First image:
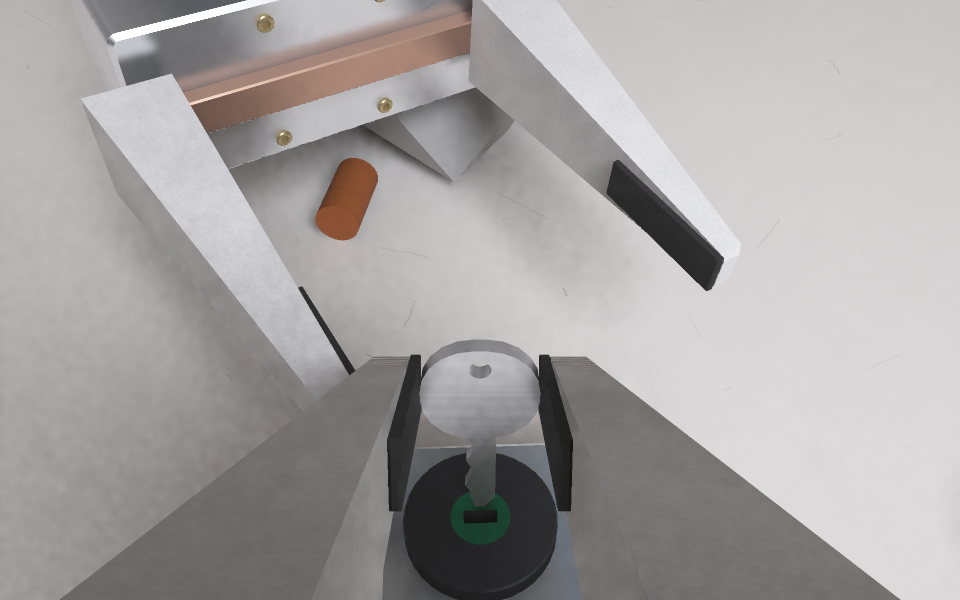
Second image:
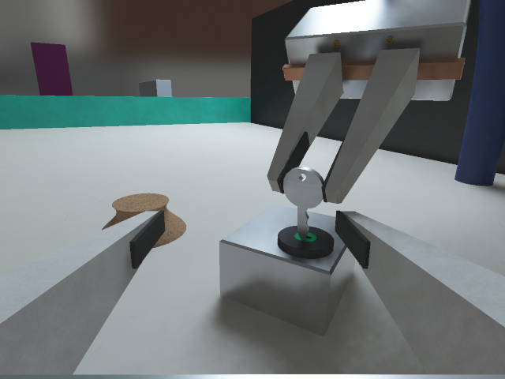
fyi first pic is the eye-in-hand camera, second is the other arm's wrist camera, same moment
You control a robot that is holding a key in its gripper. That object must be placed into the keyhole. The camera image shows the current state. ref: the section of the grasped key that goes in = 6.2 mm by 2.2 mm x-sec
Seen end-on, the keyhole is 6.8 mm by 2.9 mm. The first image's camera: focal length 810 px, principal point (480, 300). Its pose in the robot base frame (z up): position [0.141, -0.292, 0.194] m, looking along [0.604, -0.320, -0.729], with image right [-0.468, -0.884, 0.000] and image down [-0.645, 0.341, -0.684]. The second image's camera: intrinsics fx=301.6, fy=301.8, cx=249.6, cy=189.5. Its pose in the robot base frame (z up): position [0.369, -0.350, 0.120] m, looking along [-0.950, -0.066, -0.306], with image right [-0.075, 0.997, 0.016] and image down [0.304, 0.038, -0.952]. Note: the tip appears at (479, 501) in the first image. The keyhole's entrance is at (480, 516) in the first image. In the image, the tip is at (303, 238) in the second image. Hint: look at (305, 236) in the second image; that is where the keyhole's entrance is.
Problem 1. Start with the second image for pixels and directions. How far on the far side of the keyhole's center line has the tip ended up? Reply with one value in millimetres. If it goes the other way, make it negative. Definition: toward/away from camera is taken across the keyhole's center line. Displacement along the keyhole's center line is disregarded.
-3.0
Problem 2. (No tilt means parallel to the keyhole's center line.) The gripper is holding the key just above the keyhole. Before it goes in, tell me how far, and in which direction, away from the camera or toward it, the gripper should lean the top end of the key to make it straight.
9 degrees, away from the camera
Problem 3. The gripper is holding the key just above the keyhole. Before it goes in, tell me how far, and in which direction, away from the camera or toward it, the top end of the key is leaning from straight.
9 degrees, toward the camera
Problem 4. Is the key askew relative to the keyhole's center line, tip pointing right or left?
Right
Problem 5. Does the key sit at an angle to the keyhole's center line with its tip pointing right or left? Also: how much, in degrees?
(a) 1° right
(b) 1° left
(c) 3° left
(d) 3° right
d
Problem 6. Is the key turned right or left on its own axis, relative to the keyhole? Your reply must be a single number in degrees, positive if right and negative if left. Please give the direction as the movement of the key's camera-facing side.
-2
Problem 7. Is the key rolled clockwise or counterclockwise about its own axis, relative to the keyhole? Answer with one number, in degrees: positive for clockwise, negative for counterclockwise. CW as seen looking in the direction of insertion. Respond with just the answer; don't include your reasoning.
+2
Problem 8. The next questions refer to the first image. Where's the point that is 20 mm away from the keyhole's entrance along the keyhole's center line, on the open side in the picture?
(480, 463)
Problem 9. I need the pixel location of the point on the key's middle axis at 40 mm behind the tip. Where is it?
(480, 355)
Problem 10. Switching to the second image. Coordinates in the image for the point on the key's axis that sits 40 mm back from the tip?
(303, 172)
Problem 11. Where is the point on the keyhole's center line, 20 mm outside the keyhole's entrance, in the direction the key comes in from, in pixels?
(308, 203)
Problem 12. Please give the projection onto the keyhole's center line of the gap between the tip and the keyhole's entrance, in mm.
0.3 mm
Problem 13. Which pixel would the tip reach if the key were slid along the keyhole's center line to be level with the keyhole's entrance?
(303, 238)
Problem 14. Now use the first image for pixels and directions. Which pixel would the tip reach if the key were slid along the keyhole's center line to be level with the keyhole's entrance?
(479, 502)
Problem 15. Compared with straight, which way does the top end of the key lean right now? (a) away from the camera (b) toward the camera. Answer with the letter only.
a
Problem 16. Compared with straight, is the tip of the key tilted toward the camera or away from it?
The tip is tilted 10° toward the camera.
